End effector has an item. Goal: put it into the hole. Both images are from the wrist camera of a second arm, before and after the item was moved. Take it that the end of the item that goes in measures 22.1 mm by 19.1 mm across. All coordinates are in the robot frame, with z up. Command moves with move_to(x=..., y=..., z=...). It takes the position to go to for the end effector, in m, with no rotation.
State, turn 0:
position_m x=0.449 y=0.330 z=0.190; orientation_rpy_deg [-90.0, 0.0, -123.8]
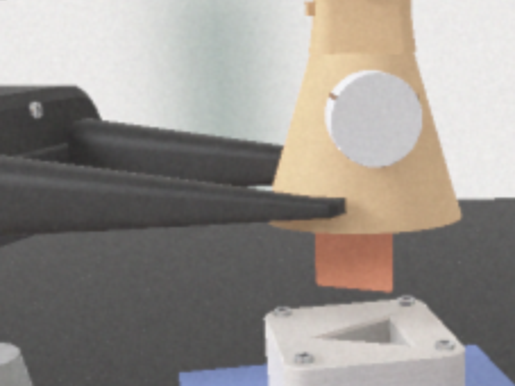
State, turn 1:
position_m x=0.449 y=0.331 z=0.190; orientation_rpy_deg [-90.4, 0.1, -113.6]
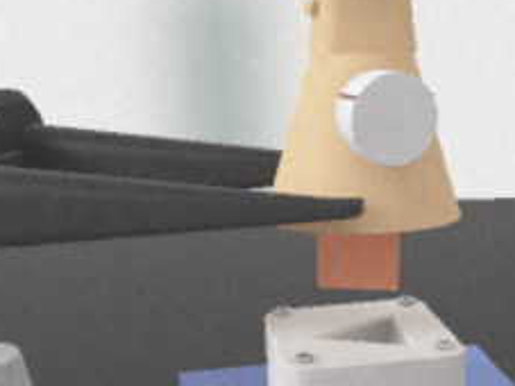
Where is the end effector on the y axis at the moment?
0.331

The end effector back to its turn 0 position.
move_to(x=0.449, y=0.330, z=0.190)

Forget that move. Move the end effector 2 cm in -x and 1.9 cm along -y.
move_to(x=0.429, y=0.312, z=0.190)
